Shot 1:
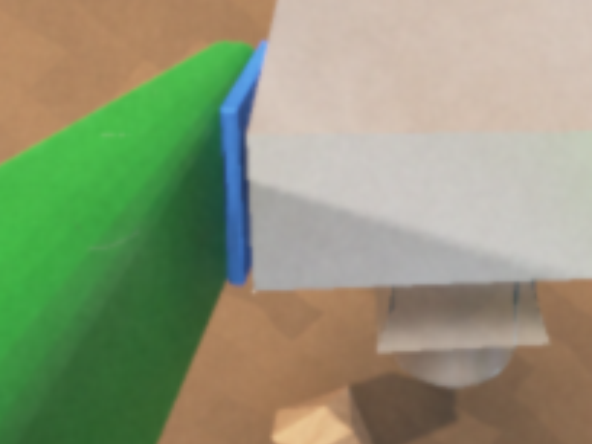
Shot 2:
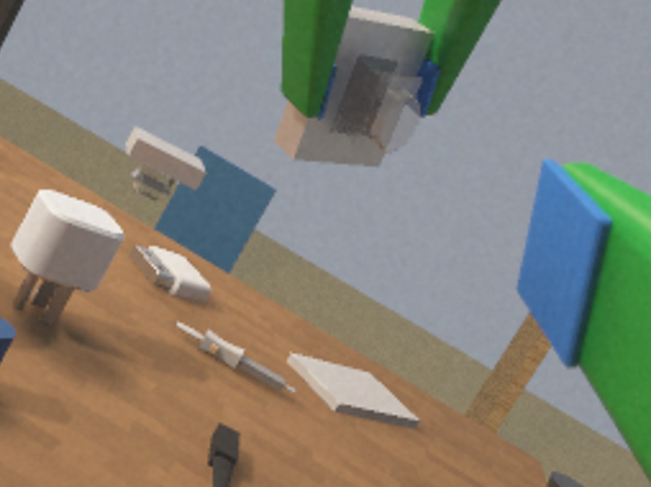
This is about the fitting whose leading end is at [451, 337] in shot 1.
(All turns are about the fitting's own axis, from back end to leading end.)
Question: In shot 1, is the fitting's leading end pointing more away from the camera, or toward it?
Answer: away

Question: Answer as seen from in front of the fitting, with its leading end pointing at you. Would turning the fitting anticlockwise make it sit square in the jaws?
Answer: yes

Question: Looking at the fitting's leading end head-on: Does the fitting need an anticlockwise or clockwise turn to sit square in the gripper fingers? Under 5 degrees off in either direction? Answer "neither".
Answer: anticlockwise

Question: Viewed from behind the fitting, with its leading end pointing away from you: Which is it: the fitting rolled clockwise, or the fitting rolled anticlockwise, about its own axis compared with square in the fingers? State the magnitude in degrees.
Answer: anticlockwise, 7 degrees

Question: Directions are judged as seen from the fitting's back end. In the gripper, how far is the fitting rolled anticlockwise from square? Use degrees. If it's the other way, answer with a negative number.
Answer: 7
